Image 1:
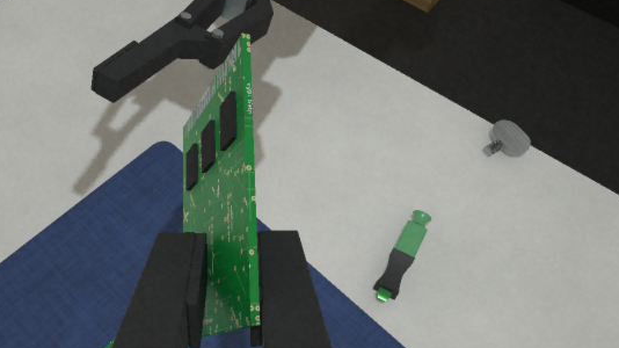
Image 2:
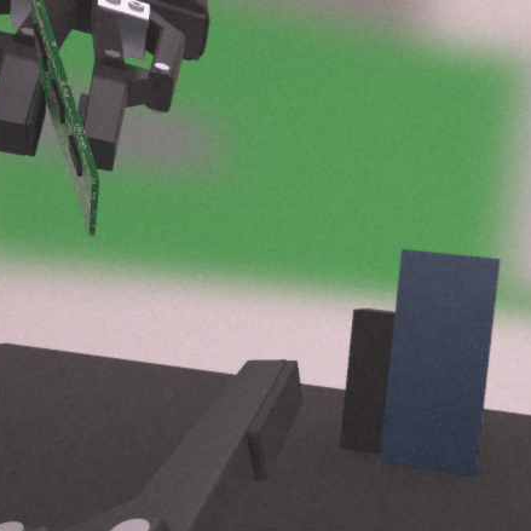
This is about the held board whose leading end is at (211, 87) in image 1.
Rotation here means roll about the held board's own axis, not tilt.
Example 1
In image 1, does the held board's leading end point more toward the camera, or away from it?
away
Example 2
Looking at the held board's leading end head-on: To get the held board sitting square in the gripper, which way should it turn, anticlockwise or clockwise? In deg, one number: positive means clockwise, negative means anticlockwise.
20
